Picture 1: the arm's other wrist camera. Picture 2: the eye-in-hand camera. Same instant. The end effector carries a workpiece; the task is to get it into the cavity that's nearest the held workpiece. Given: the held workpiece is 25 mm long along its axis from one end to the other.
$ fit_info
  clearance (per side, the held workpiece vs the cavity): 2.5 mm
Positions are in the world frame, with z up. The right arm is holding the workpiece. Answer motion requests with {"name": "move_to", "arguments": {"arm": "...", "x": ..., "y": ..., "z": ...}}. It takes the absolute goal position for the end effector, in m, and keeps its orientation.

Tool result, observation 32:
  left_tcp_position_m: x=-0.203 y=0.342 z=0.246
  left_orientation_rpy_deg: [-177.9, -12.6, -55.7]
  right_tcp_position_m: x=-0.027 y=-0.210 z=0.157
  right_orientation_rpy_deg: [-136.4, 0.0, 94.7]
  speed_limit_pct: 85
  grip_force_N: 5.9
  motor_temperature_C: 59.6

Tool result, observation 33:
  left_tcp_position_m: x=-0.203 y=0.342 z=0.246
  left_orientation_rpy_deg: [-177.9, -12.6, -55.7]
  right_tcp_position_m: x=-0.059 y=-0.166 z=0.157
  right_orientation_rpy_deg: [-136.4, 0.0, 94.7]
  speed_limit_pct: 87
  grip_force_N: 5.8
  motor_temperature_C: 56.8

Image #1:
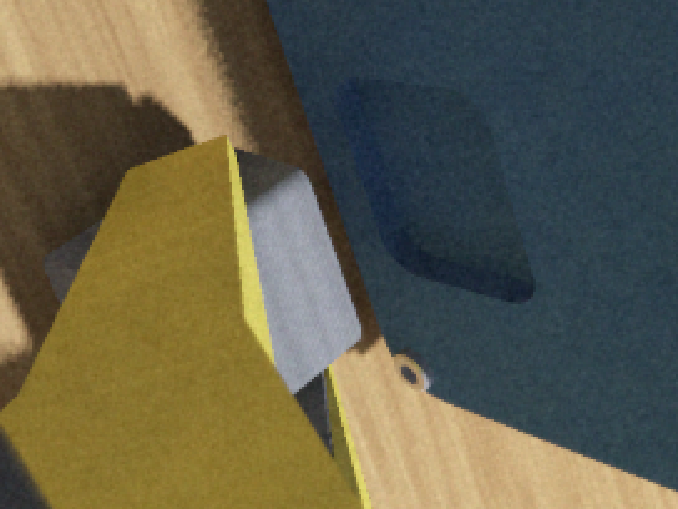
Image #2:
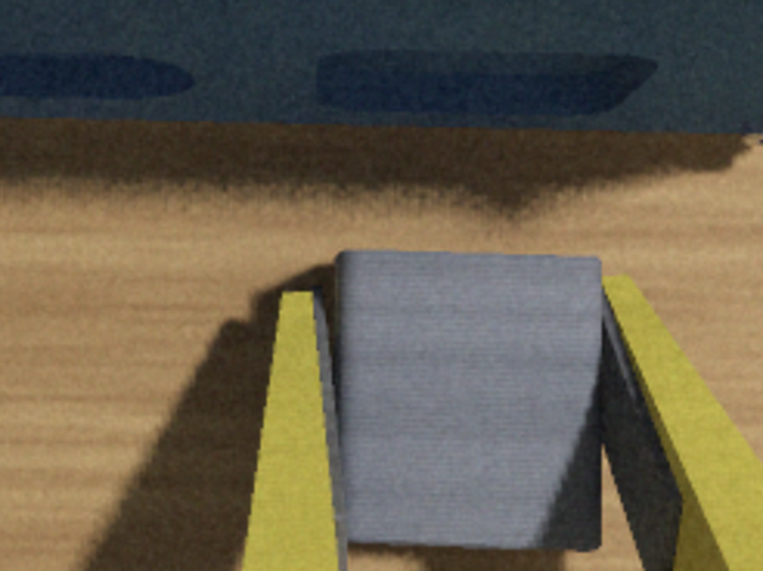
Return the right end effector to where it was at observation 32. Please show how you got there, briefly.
Now at x=-0.059 y=-0.166 z=0.157
Move by x=0.032 y=-0.044 z=0.000
x: -0.059 + 0.032 = -0.027
y: -0.166 - 0.044 = -0.210
z: 0.157 + 0.000 = 0.157
Answer: {"name": "move_to", "arguments": {"arm": "right", "x": -0.027, "y": -0.210, "z": 0.157}}

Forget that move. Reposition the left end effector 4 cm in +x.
{"name": "move_to", "arguments": {"arm": "left", "x": -0.163, "y": 0.342, "z": 0.246}}

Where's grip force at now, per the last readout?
5.8 N
